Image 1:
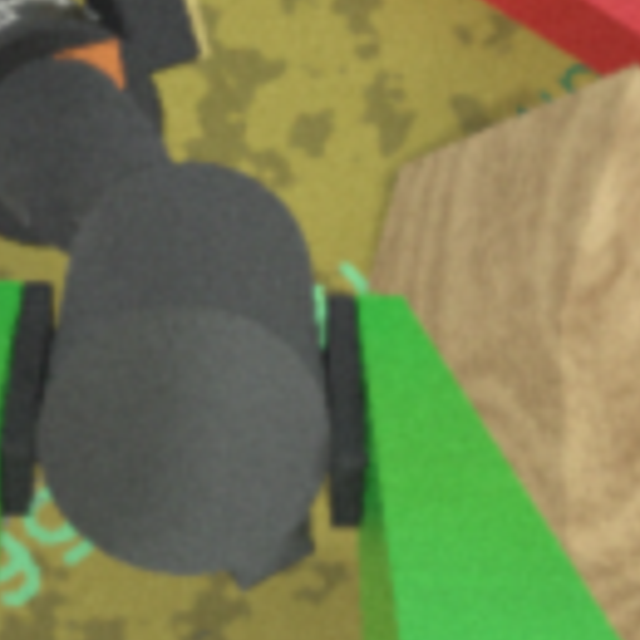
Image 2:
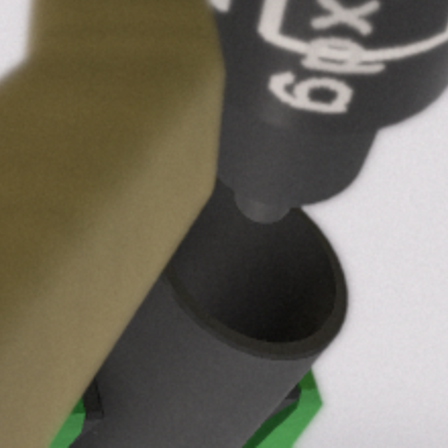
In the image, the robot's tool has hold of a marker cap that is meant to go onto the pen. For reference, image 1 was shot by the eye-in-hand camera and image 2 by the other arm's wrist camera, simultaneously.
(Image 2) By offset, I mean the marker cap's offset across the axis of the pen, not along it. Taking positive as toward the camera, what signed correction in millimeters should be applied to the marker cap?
+2 mm
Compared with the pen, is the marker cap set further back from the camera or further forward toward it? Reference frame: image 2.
Further back
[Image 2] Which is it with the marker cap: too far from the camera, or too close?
Too far from the camera, 2 mm.
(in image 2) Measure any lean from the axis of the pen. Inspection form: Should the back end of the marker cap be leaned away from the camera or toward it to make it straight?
The back end should be leaned 11° away from the camera.
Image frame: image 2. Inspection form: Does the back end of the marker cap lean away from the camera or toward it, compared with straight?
The back end leans 11° toward the camera.
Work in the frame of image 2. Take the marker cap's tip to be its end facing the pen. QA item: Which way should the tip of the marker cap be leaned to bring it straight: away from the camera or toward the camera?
The tip should be leaned 11° toward the camera.
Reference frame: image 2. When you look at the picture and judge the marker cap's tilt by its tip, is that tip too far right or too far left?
The tip is too far right.
